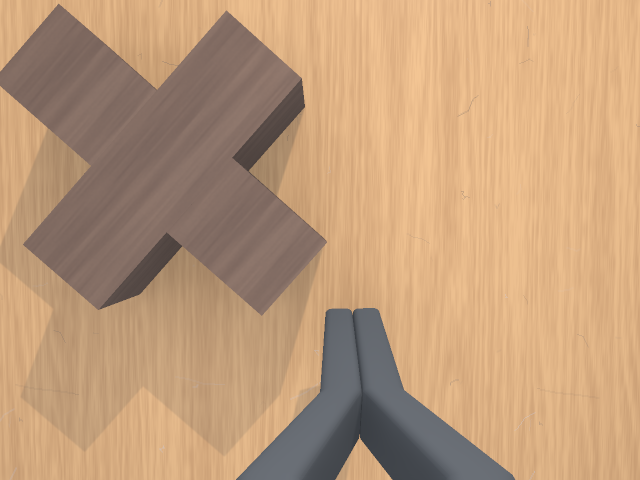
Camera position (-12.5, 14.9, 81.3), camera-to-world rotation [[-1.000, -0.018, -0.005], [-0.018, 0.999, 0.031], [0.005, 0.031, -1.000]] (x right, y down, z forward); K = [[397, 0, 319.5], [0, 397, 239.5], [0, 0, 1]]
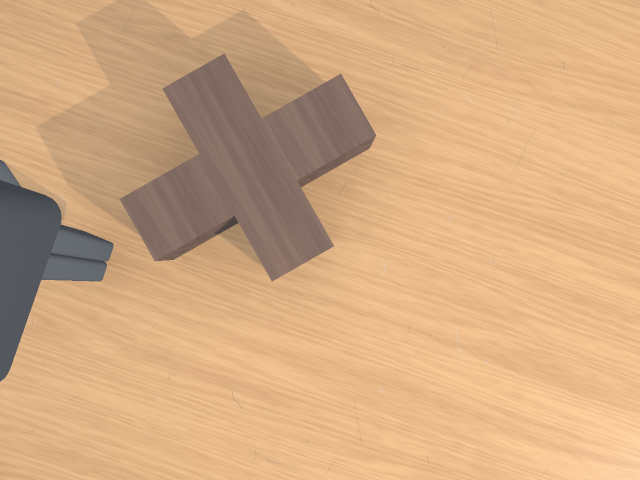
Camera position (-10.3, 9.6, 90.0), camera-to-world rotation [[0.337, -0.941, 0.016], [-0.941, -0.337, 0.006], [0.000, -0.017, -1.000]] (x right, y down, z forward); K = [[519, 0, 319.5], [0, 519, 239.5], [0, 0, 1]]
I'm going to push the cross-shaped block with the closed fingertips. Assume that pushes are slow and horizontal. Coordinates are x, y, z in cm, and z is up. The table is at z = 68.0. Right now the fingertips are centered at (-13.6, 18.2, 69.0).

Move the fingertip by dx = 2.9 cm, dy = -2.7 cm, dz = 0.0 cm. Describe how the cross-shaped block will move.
It slides along with almost no turn.

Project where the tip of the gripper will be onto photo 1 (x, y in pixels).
(260, 246)

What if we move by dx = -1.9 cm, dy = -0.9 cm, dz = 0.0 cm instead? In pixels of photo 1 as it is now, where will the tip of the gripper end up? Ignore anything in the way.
(413, 308)

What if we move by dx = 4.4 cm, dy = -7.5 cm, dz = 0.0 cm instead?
(212, 88)

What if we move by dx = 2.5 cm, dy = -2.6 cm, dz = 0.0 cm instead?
(273, 249)

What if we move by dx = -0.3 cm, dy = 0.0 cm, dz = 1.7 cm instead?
(367, 351)
